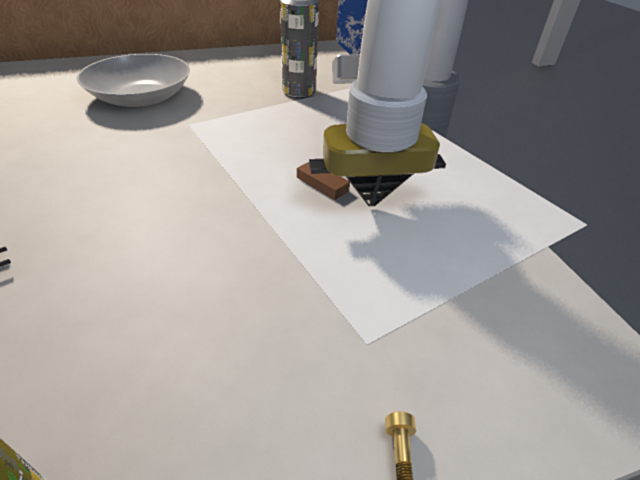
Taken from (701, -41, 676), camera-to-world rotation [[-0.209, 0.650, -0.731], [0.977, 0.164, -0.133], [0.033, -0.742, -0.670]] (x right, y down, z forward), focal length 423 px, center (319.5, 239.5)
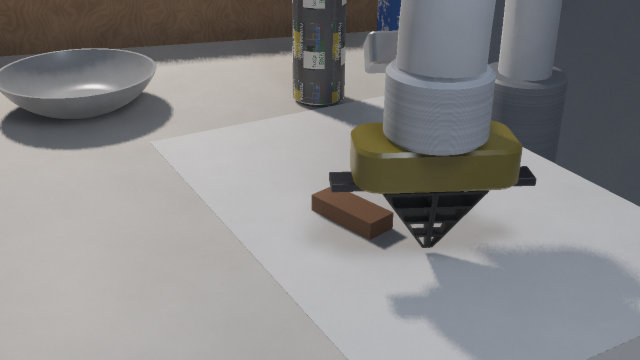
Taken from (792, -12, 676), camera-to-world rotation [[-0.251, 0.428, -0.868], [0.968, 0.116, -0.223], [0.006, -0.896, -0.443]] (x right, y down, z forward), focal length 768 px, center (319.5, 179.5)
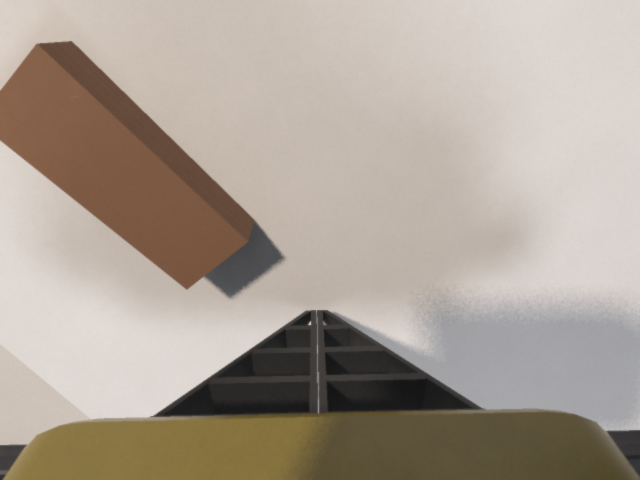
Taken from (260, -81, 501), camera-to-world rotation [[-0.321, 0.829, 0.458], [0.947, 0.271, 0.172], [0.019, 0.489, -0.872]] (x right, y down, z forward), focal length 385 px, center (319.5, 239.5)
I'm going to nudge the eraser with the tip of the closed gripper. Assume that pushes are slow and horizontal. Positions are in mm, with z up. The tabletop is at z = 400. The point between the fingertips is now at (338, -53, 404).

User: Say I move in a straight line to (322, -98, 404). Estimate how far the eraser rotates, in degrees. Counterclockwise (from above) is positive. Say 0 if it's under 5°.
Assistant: -14
